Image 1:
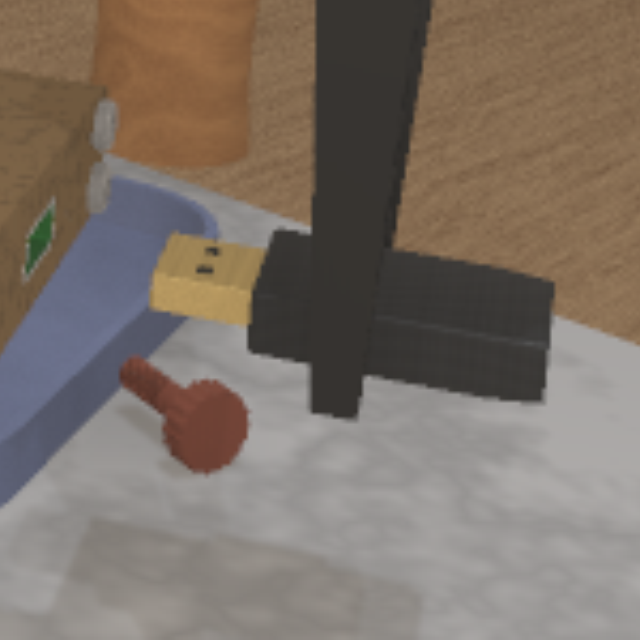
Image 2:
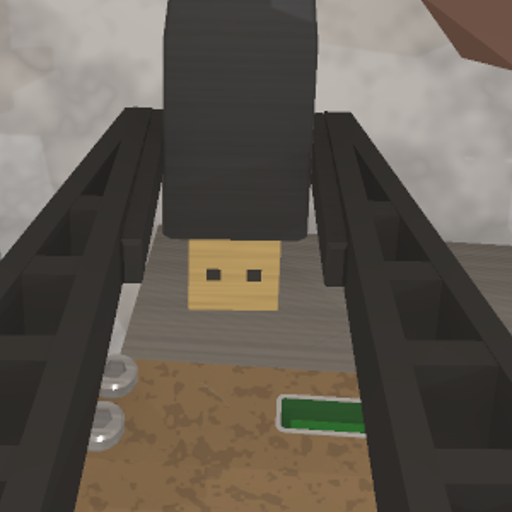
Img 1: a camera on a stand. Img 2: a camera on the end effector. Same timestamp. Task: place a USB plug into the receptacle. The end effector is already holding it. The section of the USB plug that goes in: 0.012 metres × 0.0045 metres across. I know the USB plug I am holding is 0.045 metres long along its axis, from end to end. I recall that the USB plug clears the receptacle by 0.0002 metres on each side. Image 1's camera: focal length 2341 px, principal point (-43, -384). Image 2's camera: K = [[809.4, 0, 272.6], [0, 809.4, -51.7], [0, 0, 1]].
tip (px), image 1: (160, 269)
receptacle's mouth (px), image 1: (39, 239)
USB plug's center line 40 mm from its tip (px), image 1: (504, 333)
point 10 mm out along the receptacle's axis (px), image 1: (125, 255)
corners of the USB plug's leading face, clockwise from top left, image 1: (171, 231), (168, 265), (148, 309), (151, 273)
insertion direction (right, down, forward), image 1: [-0.96, -0.11, 0.26]
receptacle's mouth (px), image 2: (327, 415)
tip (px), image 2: (233, 300)
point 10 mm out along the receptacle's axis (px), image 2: (332, 353)
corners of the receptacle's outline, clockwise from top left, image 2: (281, 397), (373, 403), (376, 434), (280, 428)
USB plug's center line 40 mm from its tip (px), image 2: (241, 24)
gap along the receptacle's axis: 12 mm
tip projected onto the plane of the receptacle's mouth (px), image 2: (231, 372)
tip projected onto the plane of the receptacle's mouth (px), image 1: (62, 251)

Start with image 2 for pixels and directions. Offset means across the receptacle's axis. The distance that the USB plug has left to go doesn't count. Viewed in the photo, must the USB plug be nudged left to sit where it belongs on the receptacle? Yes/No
No

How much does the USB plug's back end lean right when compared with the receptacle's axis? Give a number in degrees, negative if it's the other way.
0

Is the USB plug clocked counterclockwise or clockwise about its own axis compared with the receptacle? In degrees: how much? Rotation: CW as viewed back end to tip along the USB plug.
counterclockwise, 4°

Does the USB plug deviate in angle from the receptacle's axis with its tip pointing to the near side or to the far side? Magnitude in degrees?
0°

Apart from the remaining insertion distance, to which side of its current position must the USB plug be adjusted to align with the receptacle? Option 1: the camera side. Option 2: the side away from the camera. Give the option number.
1

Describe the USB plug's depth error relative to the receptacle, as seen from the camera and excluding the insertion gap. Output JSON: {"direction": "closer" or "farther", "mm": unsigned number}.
{"direction": "farther", "mm": 6}
